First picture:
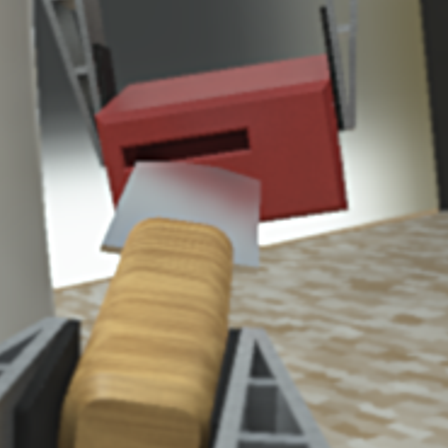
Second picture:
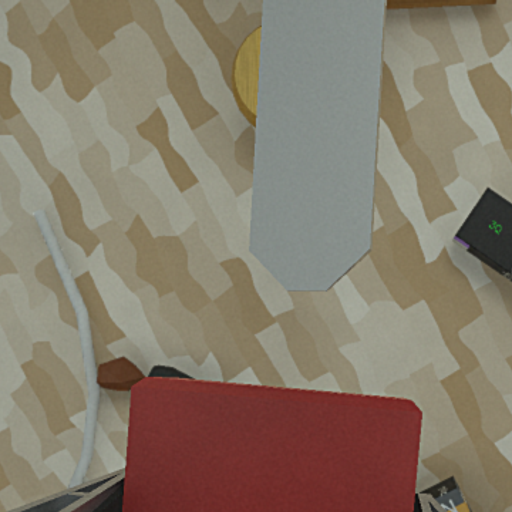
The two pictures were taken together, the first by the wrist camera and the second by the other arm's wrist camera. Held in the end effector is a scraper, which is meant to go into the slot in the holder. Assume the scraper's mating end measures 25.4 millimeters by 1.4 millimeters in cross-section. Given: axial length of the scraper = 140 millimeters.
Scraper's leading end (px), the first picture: (200, 166)
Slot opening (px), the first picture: (185, 149)
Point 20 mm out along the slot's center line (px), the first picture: (176, 165)
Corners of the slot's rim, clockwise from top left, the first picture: (121, 148), (247, 129), (250, 149), (125, 169)
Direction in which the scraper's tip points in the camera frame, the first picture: [0.00, -0.26, 0.96]
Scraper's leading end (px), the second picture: (306, 291)
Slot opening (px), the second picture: (322, 391)
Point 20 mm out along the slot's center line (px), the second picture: (330, 289)
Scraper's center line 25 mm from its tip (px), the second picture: (314, 163)
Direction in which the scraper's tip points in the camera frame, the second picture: [-0.06, 1.00, 0.02]
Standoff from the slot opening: 19 mm
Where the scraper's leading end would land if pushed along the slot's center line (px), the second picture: (298, 389)
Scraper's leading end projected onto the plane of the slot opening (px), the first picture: (207, 150)
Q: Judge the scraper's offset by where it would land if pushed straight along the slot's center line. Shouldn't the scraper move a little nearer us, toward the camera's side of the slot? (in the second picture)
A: Yes
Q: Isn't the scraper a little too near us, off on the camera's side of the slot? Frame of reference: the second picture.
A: No
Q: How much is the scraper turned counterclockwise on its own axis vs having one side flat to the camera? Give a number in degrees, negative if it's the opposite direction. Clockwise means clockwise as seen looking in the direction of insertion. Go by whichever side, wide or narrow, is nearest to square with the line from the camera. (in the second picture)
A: -22.9
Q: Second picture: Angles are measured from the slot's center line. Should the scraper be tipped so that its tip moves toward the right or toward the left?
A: Its tip should move toward the left.
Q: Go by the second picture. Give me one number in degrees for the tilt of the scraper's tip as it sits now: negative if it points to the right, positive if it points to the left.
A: -1.6°
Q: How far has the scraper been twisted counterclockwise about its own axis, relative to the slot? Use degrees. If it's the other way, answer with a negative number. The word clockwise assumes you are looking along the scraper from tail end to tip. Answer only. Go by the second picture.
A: -17.9
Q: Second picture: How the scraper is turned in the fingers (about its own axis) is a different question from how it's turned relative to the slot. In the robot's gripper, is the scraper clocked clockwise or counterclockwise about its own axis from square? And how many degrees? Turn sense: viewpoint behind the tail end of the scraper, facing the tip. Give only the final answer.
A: 6.1 deg clockwise
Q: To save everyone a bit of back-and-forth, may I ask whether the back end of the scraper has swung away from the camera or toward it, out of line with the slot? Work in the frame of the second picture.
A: Away
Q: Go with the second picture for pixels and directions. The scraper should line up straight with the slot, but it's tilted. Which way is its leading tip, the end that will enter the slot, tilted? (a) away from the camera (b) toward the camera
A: b
